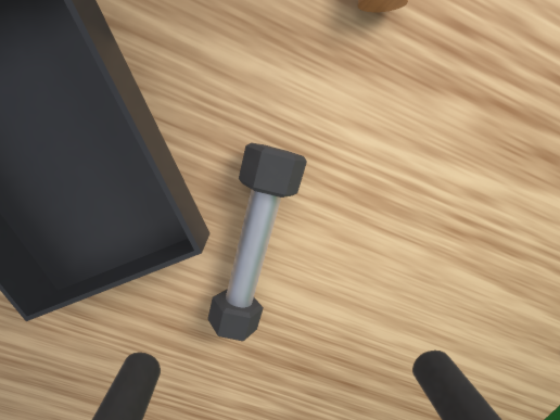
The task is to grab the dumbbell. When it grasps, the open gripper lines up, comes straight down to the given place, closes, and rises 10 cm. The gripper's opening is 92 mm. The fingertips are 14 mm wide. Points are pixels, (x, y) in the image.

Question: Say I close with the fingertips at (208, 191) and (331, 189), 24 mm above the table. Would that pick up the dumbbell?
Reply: No
